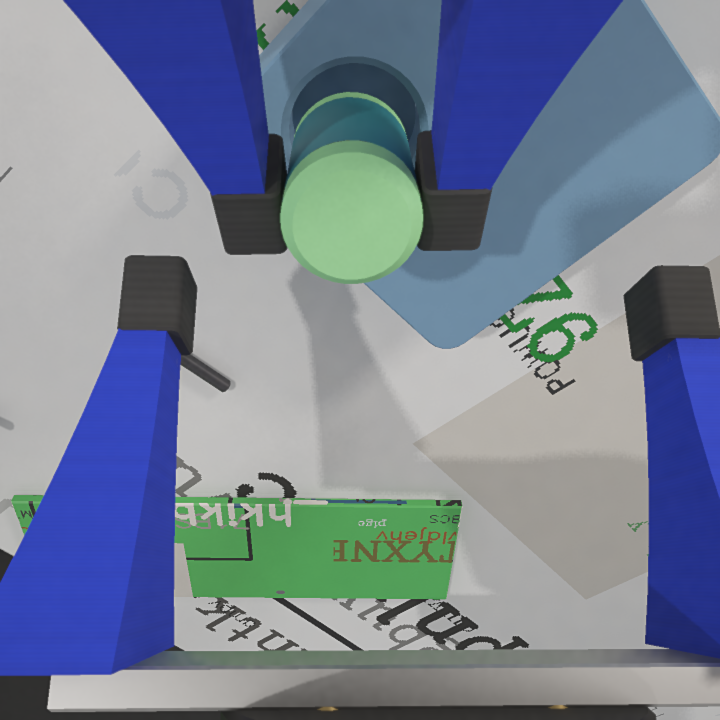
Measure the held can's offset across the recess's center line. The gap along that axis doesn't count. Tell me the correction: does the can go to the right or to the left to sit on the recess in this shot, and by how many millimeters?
To the right, 1.0 millimeters
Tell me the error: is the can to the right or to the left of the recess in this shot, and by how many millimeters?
To the left, 1.0 millimeters
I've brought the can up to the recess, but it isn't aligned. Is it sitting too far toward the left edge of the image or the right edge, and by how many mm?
The left edge, 1.0 mm
